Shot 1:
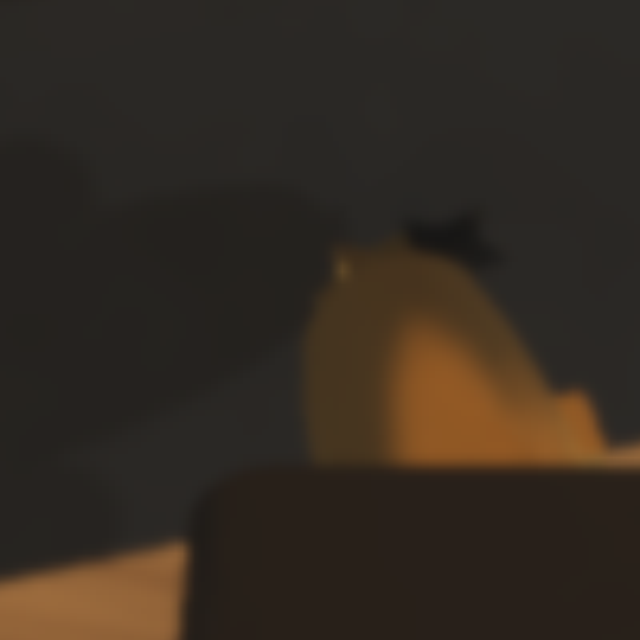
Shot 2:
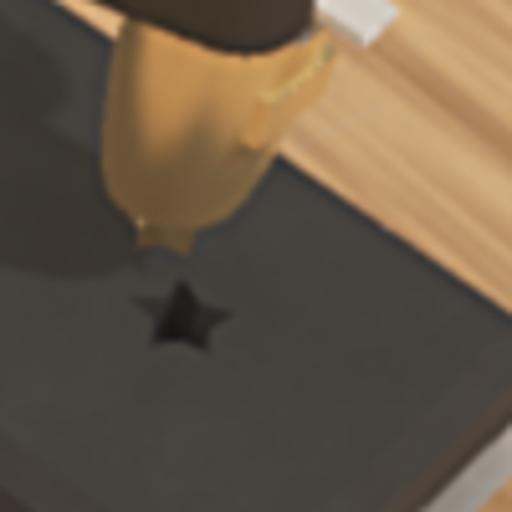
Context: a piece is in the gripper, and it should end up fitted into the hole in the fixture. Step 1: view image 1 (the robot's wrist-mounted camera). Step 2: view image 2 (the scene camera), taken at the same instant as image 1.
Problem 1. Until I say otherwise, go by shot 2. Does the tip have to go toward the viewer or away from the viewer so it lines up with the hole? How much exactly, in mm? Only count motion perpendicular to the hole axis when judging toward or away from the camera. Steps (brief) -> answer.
Shot 2: tip at (161, 226), hole at (182, 318)
Shot 1: tip at (369, 273), hole at (443, 255)
Let g be the gap along the axis, d the offset away from shot 2's camera, and s the offset to the right in shot 2
s ≈ -2.8 mm
In shot 2 it looks 4.8 mm out along the axis: 0.69 g + 0.72 d + 0.01 s = 4.8
In shot 1 it looks -0.5 mm out along the axis: 0.7 g - 0.71 d - 0.1 s = -0.5
Solving: g = 2.9 mm, d = 3.9 mm
=> Toward, 3.9 mm
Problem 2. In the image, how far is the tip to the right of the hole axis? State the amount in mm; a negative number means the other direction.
-2.8
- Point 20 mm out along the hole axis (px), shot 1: (571, 564)
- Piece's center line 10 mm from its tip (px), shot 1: (426, 423)
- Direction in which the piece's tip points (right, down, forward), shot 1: [-0.27, -0.54, 0.80]
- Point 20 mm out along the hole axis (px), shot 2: (257, 85)
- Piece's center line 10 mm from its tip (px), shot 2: (198, 109)
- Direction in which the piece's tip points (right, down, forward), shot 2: [-0.17, 0.64, 0.75]
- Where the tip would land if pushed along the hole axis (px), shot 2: (151, 258)
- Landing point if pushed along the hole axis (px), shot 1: (353, 232)
